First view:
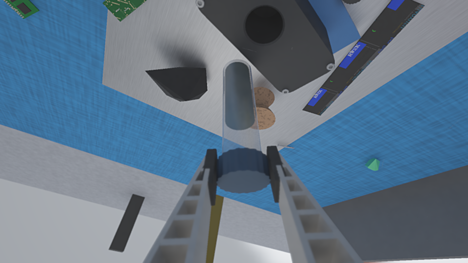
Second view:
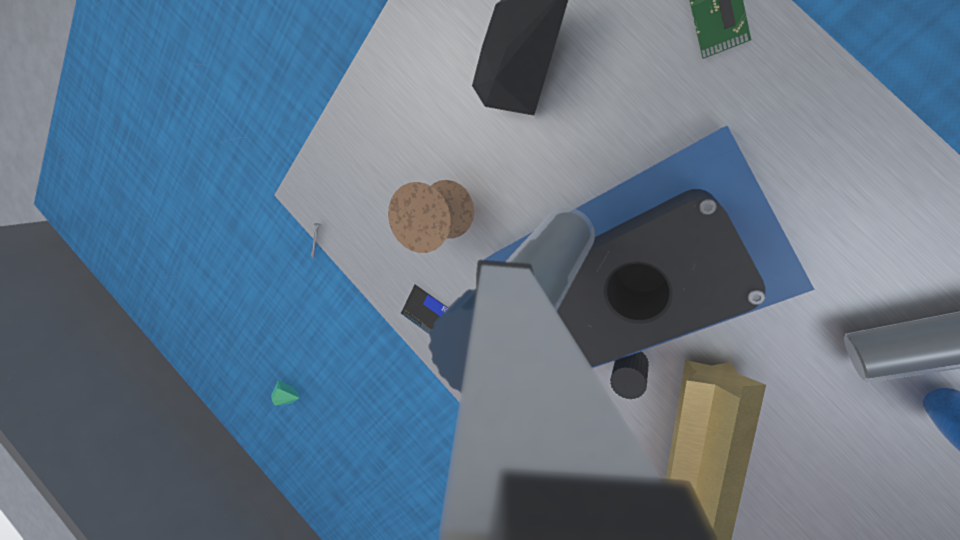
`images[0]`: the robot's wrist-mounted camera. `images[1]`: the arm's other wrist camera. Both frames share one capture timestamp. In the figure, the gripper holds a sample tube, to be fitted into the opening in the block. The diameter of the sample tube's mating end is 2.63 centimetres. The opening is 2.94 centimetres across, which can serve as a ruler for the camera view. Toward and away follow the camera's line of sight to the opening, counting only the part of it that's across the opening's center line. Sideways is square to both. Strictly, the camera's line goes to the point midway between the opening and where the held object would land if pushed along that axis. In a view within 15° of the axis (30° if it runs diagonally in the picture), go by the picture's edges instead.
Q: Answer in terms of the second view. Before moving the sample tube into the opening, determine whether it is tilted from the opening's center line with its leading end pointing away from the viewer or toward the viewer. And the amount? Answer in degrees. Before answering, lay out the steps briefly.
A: If it were straight, the sample tube would be seen about 15° from end-on
It's seen about 23° from end-on
Its rear end leans 23 - 15 = 8° away from the viewer, so its leading end points toward the viewer
Answer: Toward, 8 degrees

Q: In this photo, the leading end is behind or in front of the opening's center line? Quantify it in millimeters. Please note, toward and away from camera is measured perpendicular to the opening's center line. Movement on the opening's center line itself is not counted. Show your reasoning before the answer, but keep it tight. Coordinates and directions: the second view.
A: The second view: leading end at x=568, y=232, opening at x=637, y=293
The first view: leading end at x=237, y=71, opening at x=263, y=27
Let g be the gap along the axis, d the offset away from the second view's camera, and s the offset to the right in the second view
s ≈ -43.0 mm
In the second view it looks -22.7 mm out along the axis: 0.31 g + 0.91 d + 0.29 s = -22.7
In the first view it looks 37.5 mm out along the axis: 0.44 g + 0.17 d - 0.88 s = 37.5
Solving: g = 4.1 mm, d = -12.6 mm
Answer: In front, 12.6 mm
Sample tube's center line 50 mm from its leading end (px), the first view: x=239, y=110
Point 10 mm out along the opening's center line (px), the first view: x=263, y=33
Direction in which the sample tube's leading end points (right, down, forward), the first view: [-0.03, -0.79, 0.62]
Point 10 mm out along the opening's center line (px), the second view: x=635, y=299
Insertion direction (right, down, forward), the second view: [0.38, -0.25, 0.89]
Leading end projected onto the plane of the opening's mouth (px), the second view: x=569, y=231
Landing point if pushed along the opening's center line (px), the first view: x=237, y=68

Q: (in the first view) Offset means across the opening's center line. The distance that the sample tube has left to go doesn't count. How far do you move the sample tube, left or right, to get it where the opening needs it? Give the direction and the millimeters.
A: 16.5 mm right

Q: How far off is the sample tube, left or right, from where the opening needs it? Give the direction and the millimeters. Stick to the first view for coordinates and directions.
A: 16.5 mm left

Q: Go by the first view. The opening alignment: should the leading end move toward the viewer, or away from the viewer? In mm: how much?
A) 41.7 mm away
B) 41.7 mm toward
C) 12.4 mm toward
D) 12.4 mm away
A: B

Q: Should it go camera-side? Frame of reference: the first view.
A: Yes.
